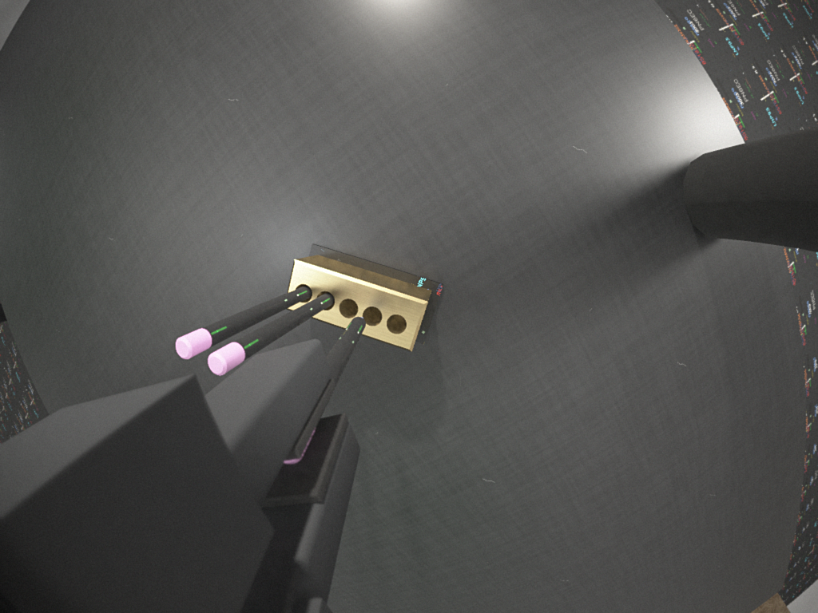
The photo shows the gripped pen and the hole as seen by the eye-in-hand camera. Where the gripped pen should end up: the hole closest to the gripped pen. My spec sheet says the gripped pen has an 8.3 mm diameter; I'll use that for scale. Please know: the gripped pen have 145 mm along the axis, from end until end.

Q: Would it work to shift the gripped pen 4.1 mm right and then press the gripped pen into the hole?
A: No. Swing the gripped pen's back end 6.6 degrees left, pivoting on its leading end. Then make that move, and guide it straight in.
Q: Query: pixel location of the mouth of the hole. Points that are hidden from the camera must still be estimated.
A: [372, 316]
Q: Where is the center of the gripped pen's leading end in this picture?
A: [362, 317]
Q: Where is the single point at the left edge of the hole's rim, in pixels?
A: [362, 316]
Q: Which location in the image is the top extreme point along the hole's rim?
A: [372, 306]
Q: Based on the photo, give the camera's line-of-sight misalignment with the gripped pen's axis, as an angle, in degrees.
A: 14.0 degrees
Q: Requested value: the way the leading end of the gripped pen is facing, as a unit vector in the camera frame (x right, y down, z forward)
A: [0.00, -0.18, 0.98]
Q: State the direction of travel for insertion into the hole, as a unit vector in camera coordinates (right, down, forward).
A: [0.12, -0.20, 0.97]
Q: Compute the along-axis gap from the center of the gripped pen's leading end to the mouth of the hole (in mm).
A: 9.0 mm
